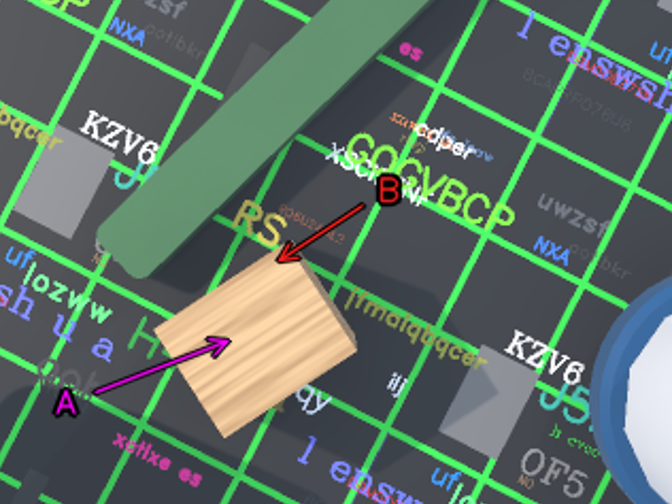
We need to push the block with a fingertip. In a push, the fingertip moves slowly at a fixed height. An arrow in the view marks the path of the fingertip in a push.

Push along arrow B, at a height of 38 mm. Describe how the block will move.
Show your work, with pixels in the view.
The push goes from (362, 205) to (279, 260).
In the view, it goes mostly left.
The center of mass is at (260, 332).
The push's line passes above the center of mass.
Pushing left, above the center of mass, turns it counterclockwise.
Answer: It slides, and turns counterclockwise by about 25° (seen from above).
